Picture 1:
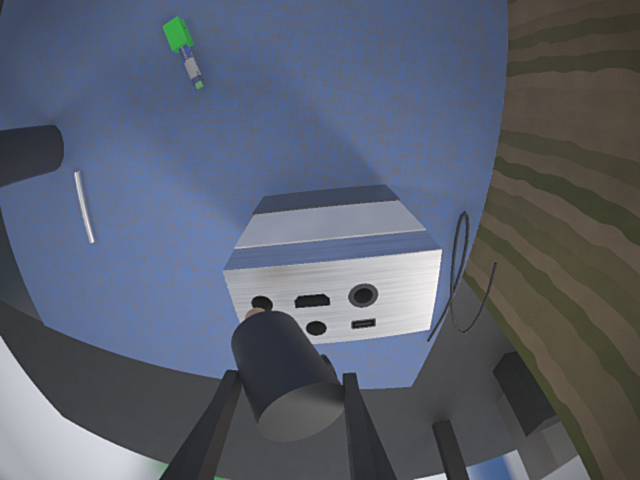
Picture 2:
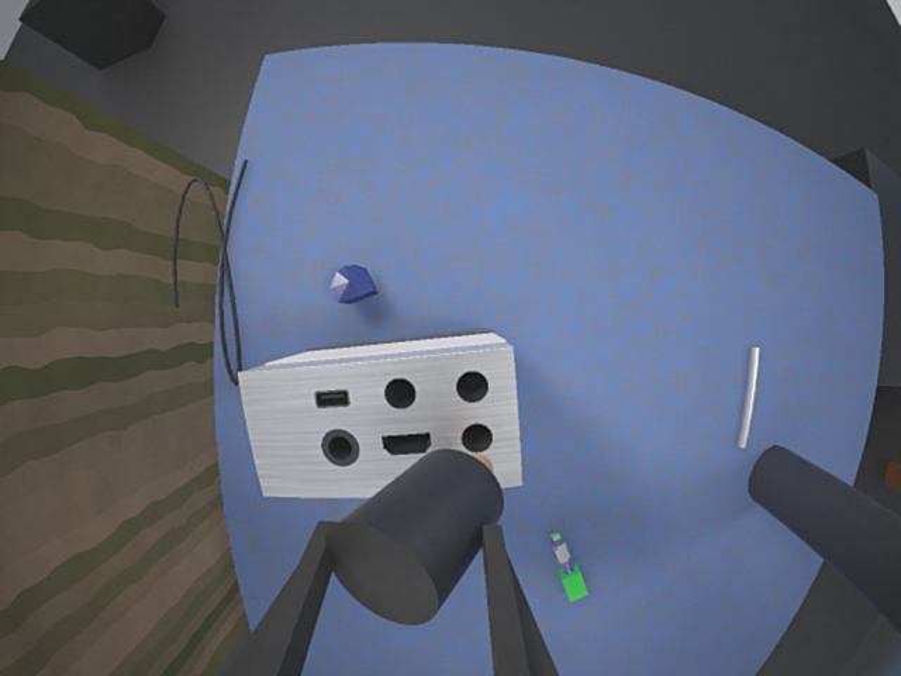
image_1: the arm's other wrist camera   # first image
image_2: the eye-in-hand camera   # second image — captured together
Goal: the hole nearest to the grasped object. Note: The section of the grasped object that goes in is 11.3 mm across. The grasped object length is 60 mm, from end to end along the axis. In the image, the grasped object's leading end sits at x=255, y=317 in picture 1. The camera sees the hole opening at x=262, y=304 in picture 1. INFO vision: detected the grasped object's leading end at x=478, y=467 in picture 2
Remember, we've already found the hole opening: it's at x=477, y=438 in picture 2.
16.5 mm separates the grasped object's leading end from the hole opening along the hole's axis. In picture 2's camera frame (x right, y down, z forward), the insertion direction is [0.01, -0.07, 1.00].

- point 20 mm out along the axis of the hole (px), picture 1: x=255, y=329
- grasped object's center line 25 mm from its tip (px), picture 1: x=270, y=349
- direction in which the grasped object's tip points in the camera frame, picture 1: [-0.44, -0.30, 0.85]
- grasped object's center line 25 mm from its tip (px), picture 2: x=446, y=504
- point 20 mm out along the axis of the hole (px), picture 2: x=480, y=457
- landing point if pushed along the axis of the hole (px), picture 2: x=476, y=450
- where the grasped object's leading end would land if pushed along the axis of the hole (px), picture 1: x=261, y=296
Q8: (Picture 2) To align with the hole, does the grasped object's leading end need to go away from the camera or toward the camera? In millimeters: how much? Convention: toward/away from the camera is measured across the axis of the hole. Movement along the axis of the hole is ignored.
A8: 5.1 mm toward
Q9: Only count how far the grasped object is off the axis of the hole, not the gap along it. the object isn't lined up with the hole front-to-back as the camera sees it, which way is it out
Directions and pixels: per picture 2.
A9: back, away from the camera
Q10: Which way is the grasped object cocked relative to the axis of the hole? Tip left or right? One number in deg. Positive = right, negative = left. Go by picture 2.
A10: 25.5
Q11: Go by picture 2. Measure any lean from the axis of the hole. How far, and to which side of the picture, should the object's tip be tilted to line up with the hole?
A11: 25.5° to the left
